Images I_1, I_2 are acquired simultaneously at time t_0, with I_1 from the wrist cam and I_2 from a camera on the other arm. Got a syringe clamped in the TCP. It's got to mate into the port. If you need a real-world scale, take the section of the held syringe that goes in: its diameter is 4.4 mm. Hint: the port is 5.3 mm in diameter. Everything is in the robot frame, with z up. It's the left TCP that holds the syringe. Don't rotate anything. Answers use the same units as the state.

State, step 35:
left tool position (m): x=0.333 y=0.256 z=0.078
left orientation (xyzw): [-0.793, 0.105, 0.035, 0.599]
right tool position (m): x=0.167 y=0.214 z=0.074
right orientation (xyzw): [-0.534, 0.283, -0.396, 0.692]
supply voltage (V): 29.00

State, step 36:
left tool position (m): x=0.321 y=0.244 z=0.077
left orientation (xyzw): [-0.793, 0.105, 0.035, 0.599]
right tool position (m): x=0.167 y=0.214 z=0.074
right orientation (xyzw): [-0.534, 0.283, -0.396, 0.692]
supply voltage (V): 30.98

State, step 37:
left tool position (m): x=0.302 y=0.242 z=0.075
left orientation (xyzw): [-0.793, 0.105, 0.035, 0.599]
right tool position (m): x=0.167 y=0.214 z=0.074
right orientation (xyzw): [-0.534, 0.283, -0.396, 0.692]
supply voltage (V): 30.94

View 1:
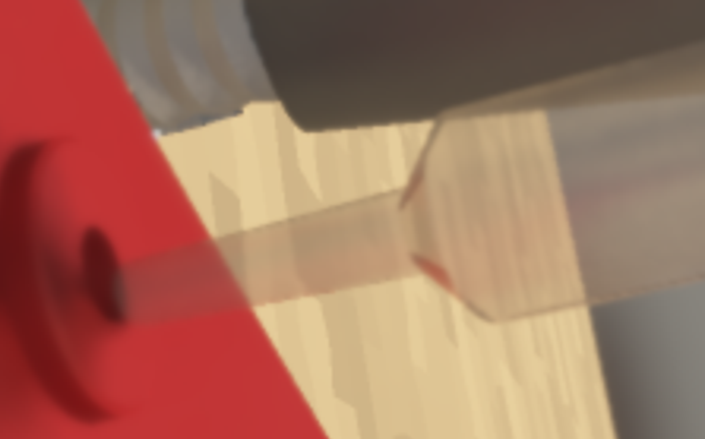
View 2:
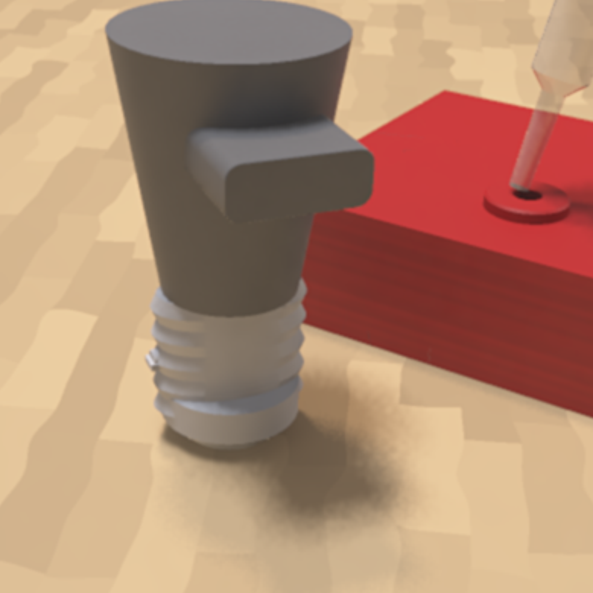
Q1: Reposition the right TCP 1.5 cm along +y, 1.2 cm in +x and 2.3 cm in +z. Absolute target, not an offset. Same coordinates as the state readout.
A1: x=0.179 y=0.229 z=0.097

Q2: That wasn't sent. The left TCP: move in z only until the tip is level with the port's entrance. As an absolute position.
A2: x=0.302 y=0.242 z=0.074
